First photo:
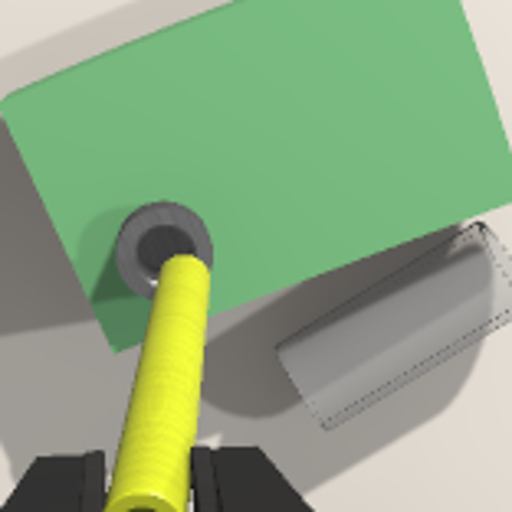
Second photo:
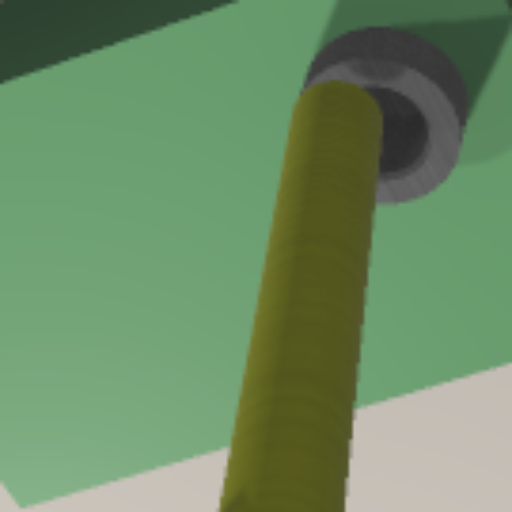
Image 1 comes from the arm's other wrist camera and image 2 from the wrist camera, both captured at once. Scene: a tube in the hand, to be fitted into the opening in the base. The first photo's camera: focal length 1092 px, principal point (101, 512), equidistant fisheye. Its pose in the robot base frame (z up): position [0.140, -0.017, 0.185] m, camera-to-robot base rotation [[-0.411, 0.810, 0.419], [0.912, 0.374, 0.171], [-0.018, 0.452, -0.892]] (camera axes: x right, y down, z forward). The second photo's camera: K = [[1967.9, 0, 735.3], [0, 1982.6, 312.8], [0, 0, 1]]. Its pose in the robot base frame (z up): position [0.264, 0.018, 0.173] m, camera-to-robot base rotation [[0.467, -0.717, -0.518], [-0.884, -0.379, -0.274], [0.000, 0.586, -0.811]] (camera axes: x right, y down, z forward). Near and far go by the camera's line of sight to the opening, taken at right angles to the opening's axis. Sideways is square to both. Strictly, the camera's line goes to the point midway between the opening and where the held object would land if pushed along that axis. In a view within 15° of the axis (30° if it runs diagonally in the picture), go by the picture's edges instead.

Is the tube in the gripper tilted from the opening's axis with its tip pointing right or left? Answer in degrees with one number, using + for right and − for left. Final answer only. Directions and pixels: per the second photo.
-5

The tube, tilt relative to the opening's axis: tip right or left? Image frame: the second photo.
Left

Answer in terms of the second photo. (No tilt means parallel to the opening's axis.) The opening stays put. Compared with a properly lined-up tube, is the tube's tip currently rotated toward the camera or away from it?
The tip is rotated 5° away from the camera.

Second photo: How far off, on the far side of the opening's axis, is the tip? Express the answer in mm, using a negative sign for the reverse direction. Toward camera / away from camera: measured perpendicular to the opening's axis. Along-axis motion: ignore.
-1.9

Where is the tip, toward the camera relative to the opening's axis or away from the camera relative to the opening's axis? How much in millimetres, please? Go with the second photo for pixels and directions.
Toward, 1.9 mm

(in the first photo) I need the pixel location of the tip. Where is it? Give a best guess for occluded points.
(184, 279)

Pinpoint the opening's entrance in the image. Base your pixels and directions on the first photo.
(164, 255)

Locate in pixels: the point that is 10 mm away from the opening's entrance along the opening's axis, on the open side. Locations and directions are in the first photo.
(167, 272)

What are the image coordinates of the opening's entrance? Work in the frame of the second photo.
(377, 133)

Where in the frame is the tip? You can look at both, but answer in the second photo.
(337, 121)

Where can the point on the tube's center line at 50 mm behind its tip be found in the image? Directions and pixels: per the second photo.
(285, 487)

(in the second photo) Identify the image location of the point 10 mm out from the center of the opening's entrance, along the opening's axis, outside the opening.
(359, 195)

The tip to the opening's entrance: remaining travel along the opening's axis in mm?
3.2 mm

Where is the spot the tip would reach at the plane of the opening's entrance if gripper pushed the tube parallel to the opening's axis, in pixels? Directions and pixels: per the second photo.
(343, 102)

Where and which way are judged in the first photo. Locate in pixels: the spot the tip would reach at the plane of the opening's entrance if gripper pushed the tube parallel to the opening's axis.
(183, 274)

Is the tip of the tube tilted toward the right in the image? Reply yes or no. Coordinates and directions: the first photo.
yes

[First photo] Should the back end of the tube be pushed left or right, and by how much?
Right, 6°

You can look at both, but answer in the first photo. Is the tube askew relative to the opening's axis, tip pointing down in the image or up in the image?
Up

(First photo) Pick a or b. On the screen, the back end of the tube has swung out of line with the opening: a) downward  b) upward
a
